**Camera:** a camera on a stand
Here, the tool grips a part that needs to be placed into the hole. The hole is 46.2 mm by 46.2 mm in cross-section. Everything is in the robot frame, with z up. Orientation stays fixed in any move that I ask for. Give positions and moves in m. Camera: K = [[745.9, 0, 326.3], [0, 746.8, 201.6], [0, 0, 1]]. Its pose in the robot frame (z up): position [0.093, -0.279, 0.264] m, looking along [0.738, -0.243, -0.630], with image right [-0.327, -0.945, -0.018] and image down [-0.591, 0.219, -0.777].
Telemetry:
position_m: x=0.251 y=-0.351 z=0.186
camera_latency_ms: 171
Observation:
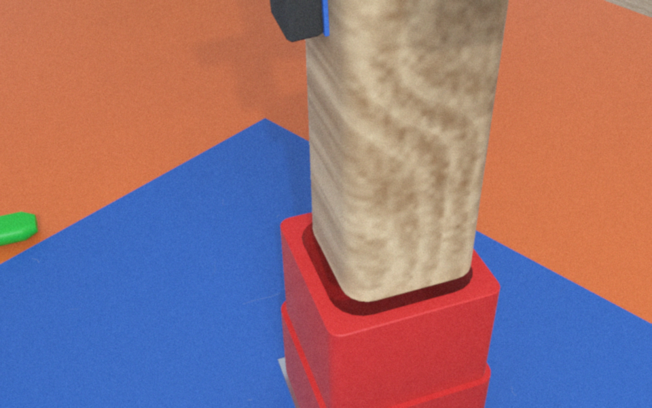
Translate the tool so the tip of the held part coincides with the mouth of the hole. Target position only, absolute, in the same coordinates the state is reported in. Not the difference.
x=0.253 y=-0.351 z=0.181
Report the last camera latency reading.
171 ms
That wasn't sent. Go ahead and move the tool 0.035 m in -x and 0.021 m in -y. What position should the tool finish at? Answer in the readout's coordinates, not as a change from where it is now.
x=0.216 y=-0.372 z=0.186
